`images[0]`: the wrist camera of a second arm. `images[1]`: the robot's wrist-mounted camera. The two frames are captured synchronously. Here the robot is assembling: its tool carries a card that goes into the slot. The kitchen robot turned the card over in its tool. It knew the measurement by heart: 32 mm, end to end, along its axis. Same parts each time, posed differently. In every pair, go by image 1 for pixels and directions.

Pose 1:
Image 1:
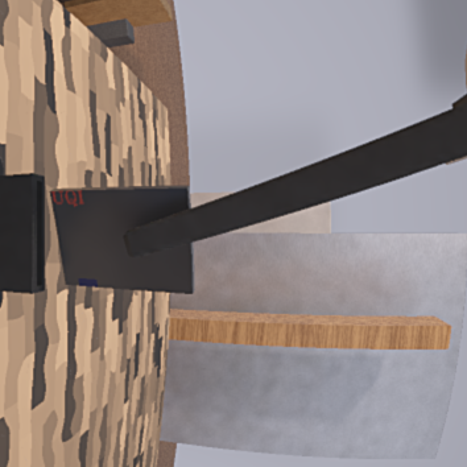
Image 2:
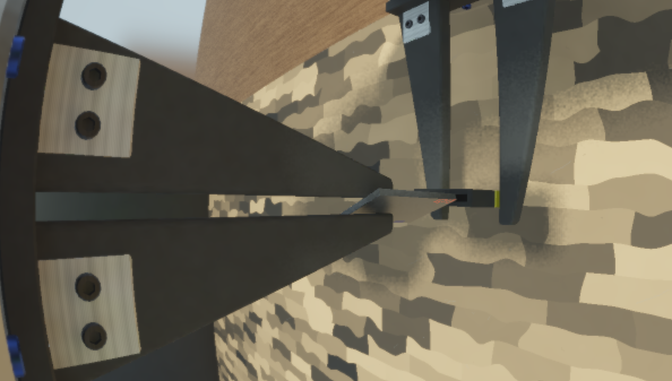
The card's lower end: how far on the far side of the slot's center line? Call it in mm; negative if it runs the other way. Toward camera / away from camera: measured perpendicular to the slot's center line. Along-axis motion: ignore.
4.1
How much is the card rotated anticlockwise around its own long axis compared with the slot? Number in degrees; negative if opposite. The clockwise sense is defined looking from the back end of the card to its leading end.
22
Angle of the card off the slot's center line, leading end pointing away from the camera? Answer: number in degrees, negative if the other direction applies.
1
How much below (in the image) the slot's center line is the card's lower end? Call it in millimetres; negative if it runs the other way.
1.1
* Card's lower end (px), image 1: (59, 238)
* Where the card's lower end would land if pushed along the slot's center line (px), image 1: (48, 238)

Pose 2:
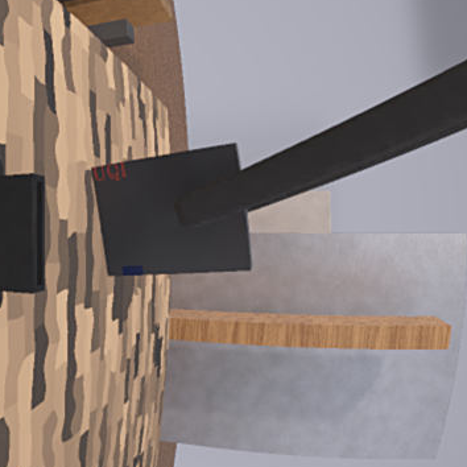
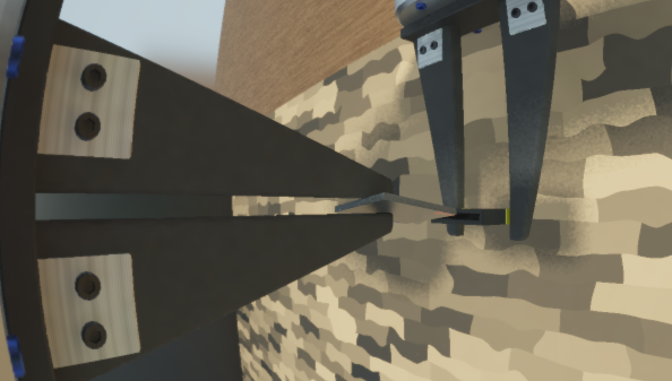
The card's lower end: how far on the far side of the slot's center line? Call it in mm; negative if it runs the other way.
-0.1
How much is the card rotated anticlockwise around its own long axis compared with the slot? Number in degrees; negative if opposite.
10
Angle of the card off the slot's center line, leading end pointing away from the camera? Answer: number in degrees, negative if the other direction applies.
8
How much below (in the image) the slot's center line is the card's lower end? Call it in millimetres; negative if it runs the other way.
-2.5
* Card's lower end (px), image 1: (101, 221)
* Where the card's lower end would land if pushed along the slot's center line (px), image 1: (39, 222)

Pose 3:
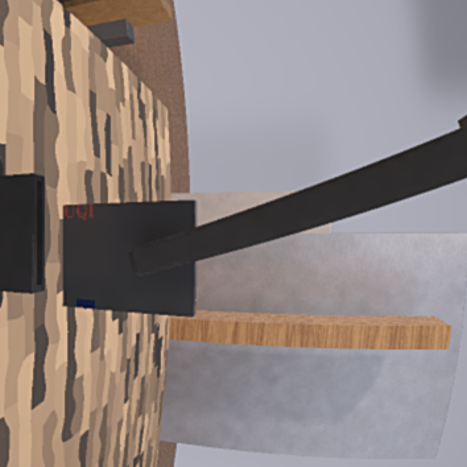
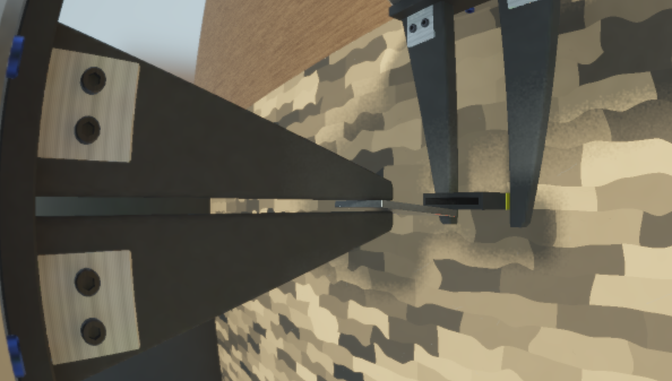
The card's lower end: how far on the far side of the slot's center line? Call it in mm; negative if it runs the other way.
4.2
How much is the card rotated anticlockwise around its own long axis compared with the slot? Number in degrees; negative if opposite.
0
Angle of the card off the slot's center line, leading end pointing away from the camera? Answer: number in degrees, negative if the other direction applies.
5
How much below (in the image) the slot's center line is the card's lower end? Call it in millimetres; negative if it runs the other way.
5.2
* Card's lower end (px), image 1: (64, 255)
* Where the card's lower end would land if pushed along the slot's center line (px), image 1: (47, 255)
